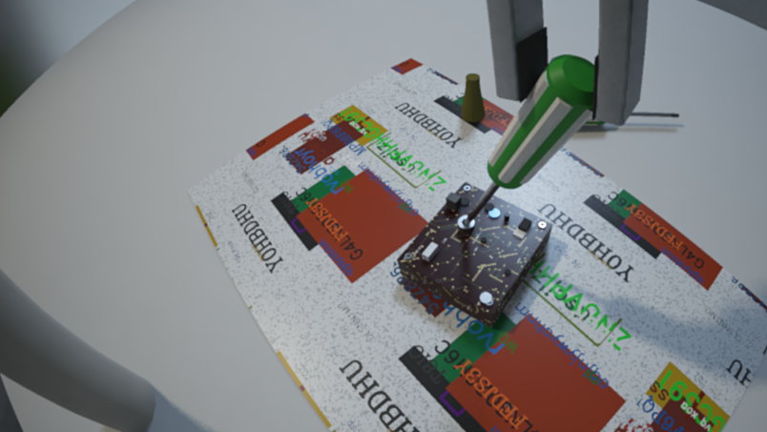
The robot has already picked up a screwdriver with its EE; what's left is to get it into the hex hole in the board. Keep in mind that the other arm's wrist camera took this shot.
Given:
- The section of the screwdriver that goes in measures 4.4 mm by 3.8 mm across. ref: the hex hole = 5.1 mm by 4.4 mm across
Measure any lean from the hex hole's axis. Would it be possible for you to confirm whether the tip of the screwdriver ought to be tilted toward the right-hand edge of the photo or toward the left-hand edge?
It ought to be tilted toward the right-hand edge.
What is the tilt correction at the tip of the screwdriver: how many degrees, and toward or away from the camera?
20.7° toward the camera
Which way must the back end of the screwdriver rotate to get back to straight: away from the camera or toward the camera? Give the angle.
Away from the camera, 20.7°
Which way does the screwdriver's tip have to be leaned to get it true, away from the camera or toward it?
Toward
